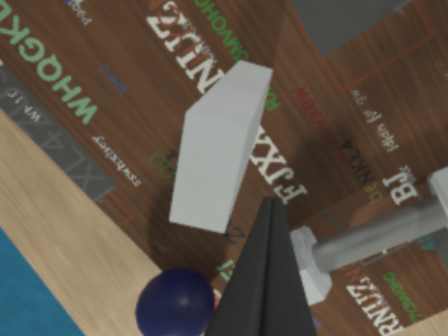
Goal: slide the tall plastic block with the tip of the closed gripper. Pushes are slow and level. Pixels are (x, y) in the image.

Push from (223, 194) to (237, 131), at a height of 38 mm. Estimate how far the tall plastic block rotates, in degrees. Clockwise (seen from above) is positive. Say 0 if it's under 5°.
0
